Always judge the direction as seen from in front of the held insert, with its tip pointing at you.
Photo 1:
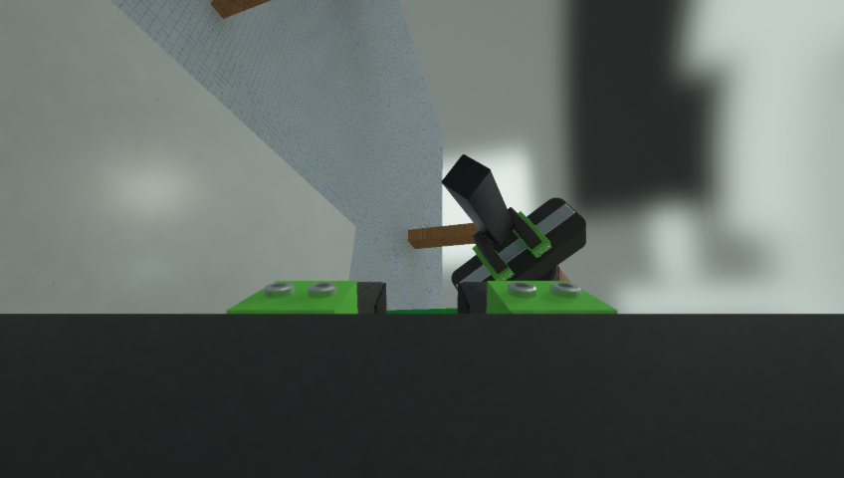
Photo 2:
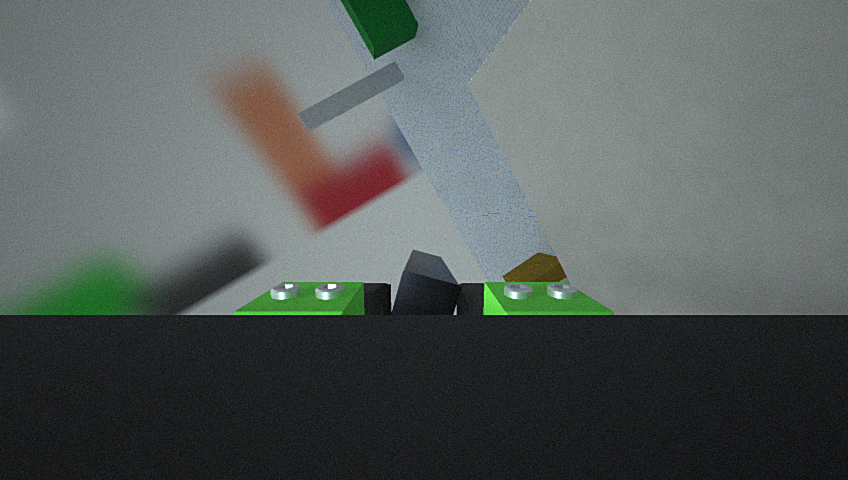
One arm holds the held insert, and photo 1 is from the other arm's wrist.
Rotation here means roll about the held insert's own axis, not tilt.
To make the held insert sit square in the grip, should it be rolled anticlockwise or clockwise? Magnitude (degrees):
clockwise, 15°
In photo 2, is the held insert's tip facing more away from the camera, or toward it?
away
